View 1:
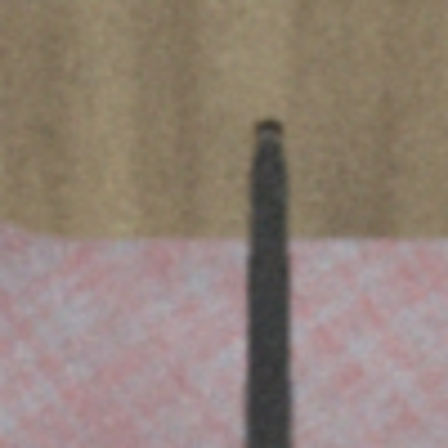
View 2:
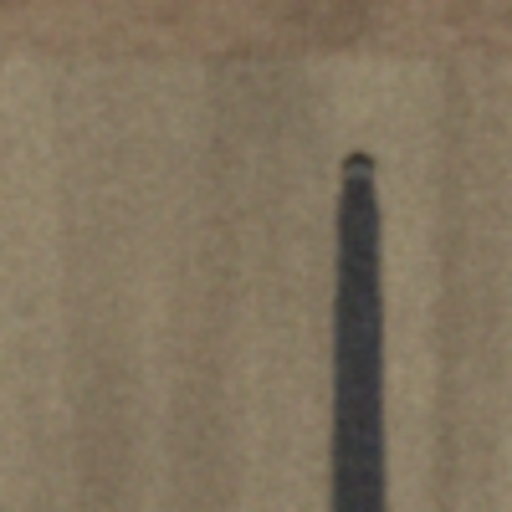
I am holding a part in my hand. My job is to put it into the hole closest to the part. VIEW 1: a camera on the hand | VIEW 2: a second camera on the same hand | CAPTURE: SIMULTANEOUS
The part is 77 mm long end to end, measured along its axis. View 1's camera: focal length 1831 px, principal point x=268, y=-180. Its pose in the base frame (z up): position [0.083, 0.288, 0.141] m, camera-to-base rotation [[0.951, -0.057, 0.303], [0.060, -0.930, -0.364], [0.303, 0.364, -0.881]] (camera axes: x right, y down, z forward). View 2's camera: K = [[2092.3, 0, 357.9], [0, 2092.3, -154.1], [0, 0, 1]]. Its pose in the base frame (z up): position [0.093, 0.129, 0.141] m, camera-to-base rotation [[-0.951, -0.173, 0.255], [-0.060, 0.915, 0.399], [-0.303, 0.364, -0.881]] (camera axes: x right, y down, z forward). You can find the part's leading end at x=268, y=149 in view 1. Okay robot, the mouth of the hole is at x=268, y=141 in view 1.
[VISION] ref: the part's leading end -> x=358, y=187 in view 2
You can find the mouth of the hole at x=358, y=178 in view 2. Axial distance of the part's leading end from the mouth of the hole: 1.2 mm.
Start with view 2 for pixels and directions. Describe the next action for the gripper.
It's lined up and straight, so push it straight in.
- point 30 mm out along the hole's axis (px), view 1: x=268, y=386
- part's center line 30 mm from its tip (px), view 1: x=268, y=398
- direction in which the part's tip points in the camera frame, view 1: [0.00, -0.38, 0.92]
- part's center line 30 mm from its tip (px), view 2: x=358, y=466
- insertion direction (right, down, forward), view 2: [0.00, -0.38, 0.92]
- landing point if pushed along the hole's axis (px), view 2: x=358, y=178
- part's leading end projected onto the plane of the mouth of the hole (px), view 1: x=268, y=141
